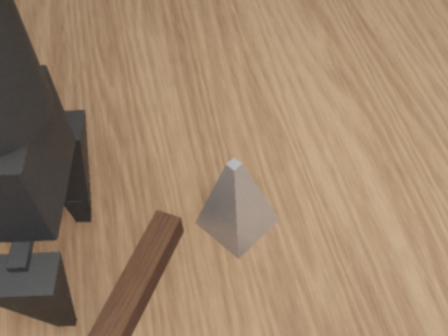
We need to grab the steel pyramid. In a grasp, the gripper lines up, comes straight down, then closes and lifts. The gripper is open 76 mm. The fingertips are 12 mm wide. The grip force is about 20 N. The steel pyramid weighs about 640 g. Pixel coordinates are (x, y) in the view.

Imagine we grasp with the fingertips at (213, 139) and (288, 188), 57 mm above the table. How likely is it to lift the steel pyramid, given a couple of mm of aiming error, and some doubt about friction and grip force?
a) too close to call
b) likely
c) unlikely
c
